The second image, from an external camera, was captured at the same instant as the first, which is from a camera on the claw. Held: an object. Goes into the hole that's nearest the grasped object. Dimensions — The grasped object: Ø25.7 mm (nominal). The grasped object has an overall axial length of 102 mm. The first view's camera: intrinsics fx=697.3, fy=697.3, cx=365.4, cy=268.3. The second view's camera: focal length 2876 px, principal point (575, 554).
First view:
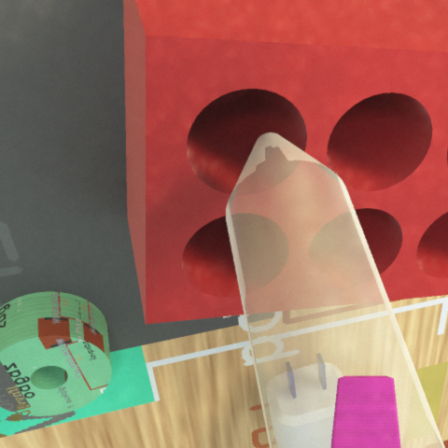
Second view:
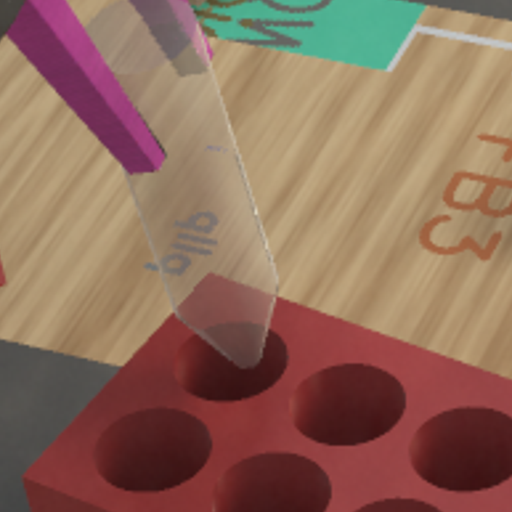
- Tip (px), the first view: (269, 144)
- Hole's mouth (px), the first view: (248, 144)
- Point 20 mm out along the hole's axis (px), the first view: (269, 193)
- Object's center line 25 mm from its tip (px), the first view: (290, 216)
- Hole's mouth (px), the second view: (230, 361)
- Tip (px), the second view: (247, 358)
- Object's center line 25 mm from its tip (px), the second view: (223, 285)
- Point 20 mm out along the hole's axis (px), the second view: (219, 299)
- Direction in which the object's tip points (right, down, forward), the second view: [0.14, 0.63, 0.76]
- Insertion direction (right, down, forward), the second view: [0.04, 0.67, 0.74]
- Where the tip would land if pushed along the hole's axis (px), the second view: (248, 364)
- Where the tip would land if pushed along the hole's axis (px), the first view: (267, 140)
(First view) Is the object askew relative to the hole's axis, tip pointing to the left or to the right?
Right
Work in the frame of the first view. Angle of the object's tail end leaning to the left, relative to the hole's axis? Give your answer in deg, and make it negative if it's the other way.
6
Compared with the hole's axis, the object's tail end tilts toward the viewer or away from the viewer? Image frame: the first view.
Away
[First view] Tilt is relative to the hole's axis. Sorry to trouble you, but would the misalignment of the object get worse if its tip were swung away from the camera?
No
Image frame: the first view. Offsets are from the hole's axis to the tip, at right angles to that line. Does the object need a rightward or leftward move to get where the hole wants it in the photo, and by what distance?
Leftward, 4.4 mm
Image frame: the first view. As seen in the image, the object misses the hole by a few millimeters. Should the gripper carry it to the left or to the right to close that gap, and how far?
To the left, 4.4 mm
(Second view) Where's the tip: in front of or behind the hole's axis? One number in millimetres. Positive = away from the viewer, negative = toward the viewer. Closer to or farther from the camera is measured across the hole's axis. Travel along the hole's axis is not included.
-2.0
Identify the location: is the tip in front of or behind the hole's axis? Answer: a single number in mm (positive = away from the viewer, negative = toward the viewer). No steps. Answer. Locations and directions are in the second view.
-2.0
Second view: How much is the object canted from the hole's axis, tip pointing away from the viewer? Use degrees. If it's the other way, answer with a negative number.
2
